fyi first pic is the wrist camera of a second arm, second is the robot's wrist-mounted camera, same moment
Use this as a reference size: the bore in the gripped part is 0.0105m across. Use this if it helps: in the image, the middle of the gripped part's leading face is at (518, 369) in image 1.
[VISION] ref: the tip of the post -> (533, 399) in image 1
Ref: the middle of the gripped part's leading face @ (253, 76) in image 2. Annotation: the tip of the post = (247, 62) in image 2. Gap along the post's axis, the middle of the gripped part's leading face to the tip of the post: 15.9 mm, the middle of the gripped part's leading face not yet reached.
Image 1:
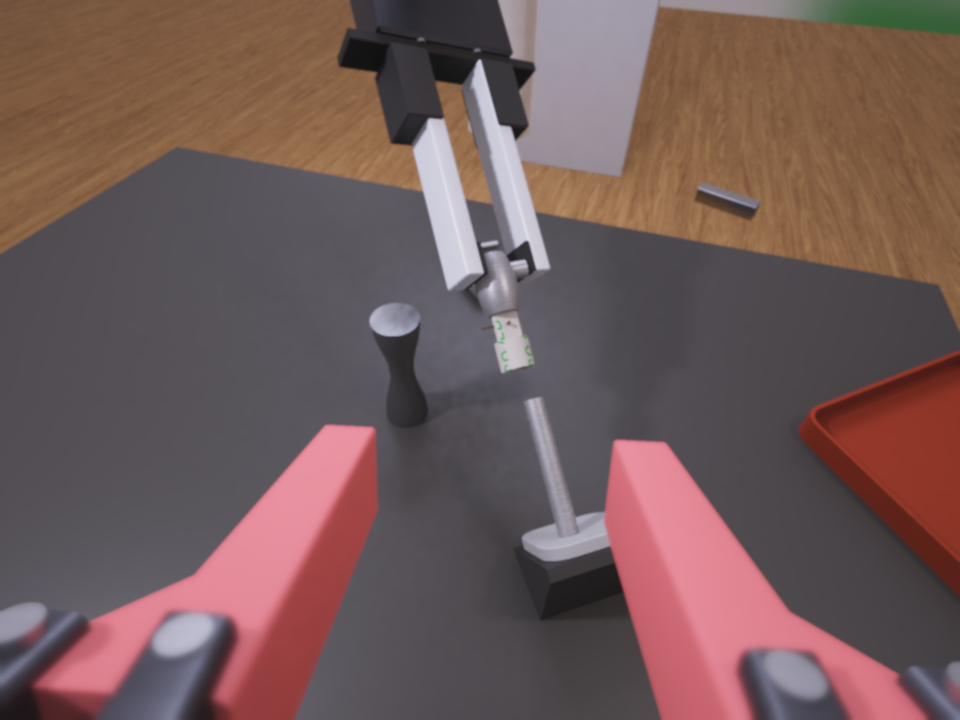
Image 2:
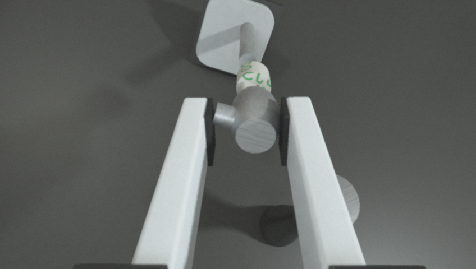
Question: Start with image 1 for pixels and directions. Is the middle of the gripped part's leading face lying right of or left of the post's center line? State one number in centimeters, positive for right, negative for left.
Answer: -0.34
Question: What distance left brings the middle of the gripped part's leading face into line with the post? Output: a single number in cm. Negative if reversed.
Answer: -0.34
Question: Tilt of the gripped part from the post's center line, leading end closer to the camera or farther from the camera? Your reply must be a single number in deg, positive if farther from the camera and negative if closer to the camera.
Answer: 0
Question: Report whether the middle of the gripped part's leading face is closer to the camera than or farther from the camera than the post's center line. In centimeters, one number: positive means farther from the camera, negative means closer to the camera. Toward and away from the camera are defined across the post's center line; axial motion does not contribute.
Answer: 0.00
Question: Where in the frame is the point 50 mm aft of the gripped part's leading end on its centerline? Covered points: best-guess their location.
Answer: (493, 275)
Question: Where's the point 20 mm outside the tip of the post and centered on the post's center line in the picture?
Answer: (523, 360)
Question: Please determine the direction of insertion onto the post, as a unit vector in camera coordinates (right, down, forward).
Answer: [0.24, 0.96, -0.14]
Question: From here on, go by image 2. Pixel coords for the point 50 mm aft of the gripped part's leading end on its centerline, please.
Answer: (255, 123)
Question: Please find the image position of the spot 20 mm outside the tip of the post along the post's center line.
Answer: (247, 76)
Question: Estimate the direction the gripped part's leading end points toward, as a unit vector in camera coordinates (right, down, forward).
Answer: [0.02, -0.52, 0.85]
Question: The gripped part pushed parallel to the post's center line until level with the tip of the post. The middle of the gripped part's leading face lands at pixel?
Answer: (252, 65)
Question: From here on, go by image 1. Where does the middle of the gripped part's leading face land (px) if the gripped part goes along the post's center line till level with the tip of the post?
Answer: (526, 400)
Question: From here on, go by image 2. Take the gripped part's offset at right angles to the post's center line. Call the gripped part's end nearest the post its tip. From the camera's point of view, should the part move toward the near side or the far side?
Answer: Toward the near side.
